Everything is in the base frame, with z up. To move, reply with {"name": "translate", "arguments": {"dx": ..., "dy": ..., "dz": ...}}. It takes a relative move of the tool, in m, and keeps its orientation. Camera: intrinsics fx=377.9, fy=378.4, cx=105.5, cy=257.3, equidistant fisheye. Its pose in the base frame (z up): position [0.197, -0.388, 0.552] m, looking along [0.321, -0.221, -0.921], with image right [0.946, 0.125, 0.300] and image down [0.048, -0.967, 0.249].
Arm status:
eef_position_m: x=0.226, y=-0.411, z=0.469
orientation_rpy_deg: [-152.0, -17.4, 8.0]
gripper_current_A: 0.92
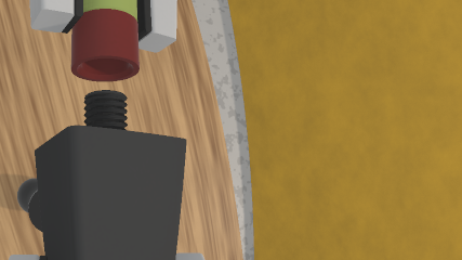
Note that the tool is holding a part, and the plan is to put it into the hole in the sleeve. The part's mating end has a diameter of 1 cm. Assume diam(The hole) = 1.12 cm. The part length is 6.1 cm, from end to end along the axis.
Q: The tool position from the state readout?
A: x=0.226, y=-0.411, z=0.469
